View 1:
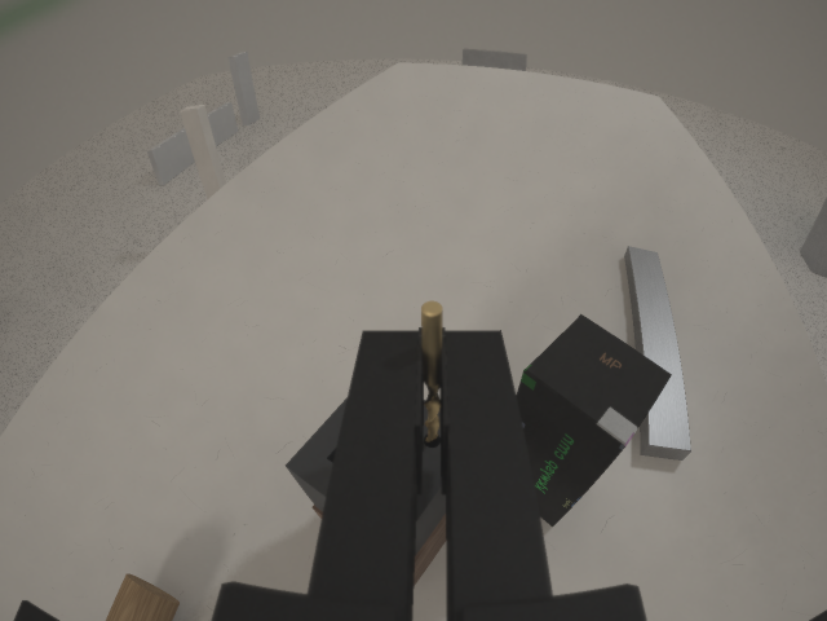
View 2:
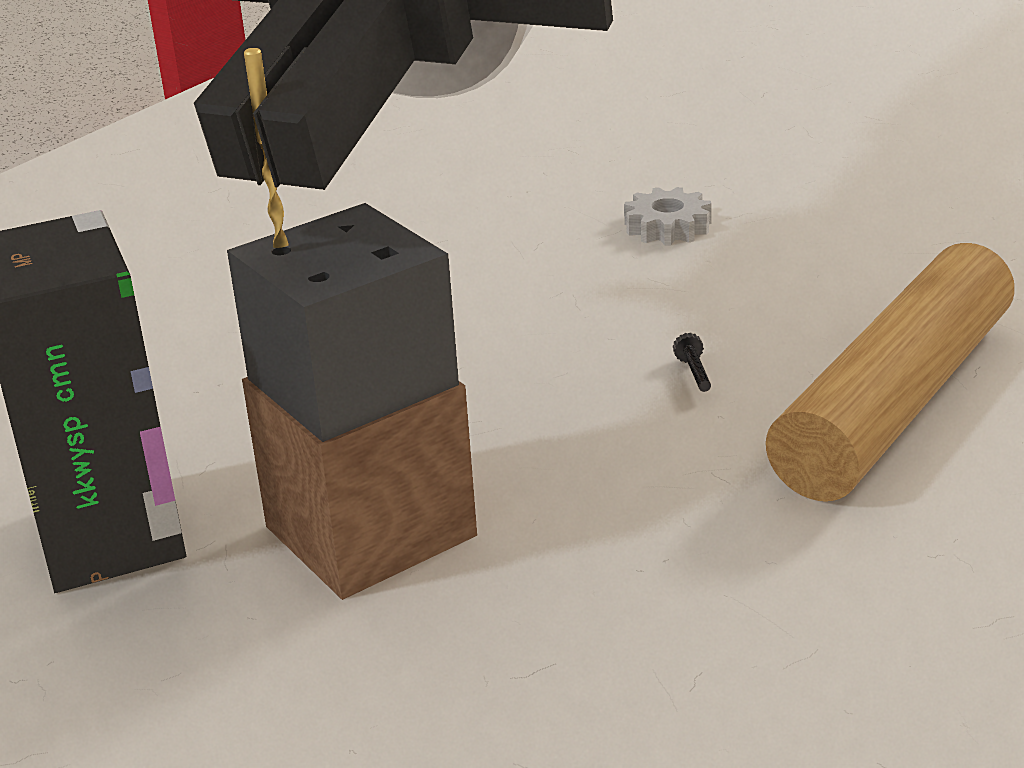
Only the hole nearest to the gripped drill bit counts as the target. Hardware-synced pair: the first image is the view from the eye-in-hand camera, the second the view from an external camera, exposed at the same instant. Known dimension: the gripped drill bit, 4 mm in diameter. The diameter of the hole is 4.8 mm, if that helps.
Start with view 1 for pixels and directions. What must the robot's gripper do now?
It's lined up and straight, so push it straight in.
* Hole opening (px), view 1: (432, 440)
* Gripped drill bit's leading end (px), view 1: (431, 437)
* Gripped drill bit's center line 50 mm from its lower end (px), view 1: (431, 310)
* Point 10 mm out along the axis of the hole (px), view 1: (432, 423)
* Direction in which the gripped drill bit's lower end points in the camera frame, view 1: [0.03, 0.71, 0.71]
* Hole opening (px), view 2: (281, 250)
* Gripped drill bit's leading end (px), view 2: (280, 245)
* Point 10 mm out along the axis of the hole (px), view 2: (276, 214)
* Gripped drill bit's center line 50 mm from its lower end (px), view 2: (252, 54)
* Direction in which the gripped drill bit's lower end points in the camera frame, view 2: [0.05, 0.85, 0.53]
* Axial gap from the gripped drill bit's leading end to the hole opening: 1 mm
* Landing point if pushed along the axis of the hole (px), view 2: (281, 250)
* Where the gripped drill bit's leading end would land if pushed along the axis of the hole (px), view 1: (431, 439)
